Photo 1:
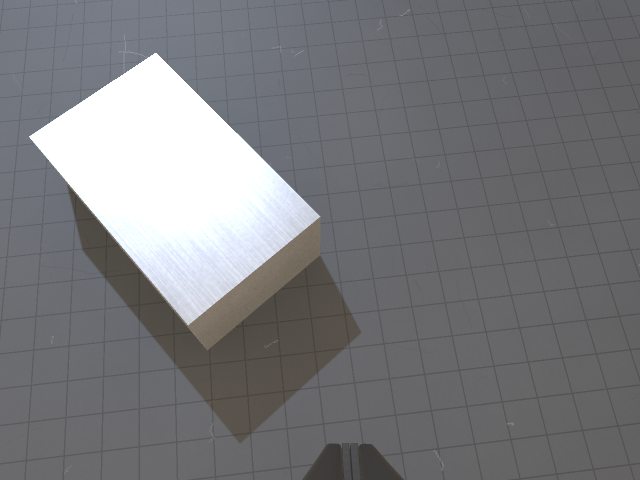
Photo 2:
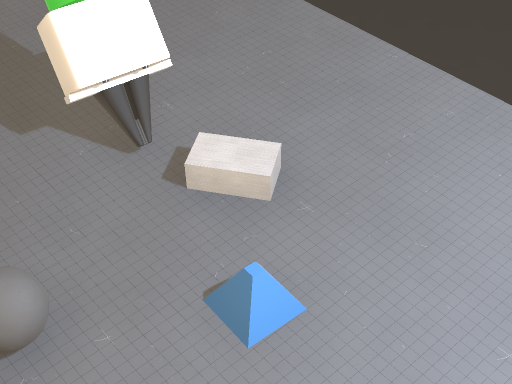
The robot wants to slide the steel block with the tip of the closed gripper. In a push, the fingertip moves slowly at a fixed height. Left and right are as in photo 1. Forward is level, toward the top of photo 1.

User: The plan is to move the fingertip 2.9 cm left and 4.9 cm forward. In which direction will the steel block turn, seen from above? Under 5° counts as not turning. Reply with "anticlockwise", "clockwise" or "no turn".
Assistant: no turn

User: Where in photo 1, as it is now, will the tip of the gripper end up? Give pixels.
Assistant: (235, 260)
